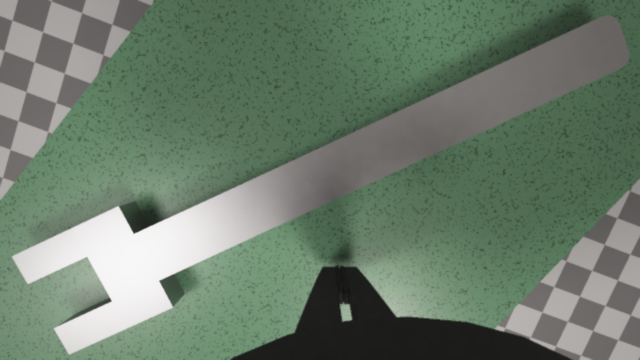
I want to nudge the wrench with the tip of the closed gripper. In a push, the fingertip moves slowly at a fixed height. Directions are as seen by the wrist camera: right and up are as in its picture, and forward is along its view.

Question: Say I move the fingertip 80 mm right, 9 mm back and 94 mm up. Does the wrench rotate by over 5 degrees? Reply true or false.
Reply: true

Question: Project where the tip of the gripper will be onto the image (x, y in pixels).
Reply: (544, 39)

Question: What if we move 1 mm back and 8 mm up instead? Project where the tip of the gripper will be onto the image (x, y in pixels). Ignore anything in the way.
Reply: (339, 252)

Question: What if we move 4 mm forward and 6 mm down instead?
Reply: (338, 281)

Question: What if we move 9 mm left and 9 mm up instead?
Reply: (318, 250)
